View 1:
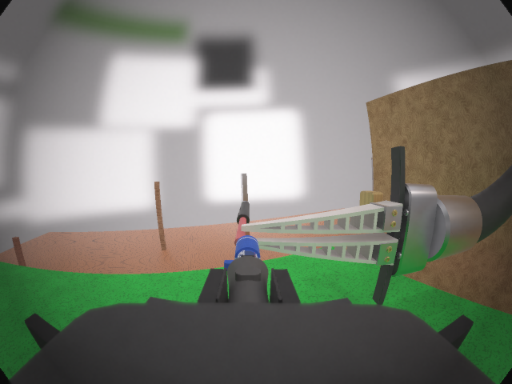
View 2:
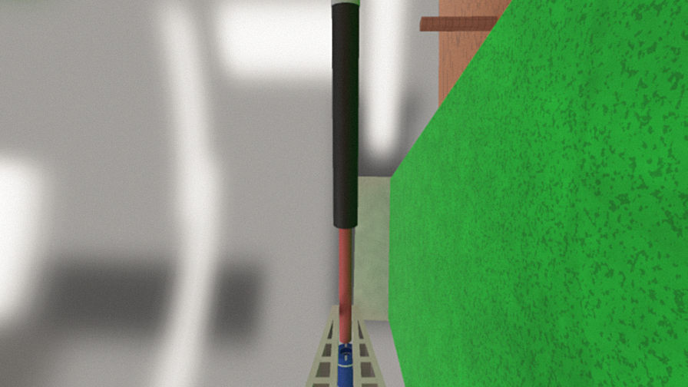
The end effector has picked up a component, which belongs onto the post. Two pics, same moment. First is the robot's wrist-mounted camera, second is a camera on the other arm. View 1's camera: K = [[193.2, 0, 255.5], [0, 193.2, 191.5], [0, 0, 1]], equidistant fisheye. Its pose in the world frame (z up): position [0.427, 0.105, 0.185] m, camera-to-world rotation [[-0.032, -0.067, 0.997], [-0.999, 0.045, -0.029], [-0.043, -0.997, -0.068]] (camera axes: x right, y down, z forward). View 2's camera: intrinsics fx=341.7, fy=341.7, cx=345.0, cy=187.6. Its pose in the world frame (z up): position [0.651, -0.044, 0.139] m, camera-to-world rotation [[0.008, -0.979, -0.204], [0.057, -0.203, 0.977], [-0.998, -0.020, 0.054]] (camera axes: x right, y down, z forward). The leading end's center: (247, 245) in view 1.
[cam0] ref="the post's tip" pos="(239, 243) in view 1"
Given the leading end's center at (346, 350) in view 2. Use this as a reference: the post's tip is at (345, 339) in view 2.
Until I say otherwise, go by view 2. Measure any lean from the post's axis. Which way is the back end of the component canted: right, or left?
It's canted right.

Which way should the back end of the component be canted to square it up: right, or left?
It should be canted left.

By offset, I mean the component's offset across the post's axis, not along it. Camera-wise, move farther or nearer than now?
Farther

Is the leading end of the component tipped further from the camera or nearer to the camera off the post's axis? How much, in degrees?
further, 0.9°

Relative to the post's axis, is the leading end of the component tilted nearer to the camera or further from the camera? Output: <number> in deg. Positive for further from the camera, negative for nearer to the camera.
+0.9
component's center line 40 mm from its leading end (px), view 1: (248, 285)
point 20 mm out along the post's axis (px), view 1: (237, 256)
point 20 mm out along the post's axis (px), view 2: (345, 373)
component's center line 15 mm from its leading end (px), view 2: (348, 376)
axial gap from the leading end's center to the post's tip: 3.2 mm
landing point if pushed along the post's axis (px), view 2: (346, 345)
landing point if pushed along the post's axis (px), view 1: (247, 243)
